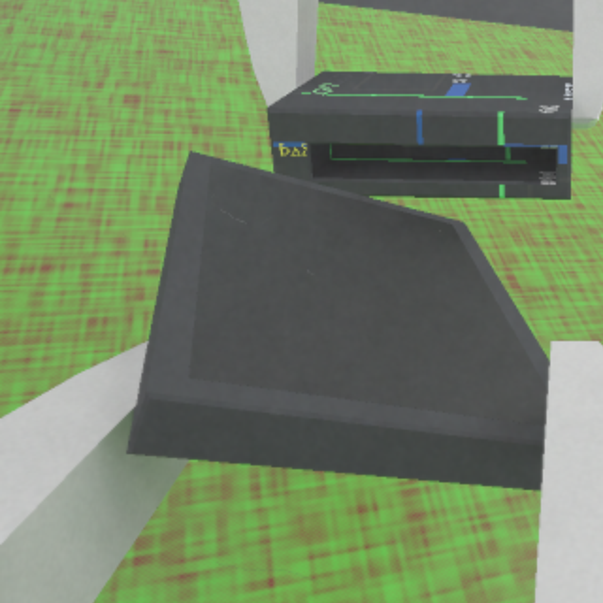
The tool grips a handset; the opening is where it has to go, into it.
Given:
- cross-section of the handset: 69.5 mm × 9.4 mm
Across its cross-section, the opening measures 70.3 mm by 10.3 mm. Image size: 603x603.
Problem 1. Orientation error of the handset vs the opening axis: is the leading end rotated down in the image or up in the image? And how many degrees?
up, 2.7°

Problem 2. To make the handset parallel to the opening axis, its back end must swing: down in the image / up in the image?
up

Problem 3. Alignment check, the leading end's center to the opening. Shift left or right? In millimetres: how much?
right, 21 mm

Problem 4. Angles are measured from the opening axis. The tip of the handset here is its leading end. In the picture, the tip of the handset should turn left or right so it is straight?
right

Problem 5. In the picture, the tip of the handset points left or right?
left

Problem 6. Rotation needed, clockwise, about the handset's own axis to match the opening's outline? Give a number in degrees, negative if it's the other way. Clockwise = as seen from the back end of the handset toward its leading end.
-22.8

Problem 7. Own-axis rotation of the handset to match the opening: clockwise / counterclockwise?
counterclockwise

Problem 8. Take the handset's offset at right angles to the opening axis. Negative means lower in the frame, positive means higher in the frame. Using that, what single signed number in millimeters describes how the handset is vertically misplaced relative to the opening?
-2 mm

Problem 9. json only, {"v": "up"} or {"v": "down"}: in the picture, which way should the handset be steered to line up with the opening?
{"v": "up"}

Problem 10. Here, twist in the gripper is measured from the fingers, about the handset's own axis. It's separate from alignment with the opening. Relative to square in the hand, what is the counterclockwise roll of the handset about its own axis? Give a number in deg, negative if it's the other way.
-23.2
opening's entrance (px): (434, 163)
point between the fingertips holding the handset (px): (383, 377)
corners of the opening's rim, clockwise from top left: (308, 144), (556, 148), (556, 182), (312, 178)
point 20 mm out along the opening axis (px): (421, 186)
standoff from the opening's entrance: 28 mm
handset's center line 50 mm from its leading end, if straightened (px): (259, 294)
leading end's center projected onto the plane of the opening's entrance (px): (359, 170)
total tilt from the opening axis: 21.0°
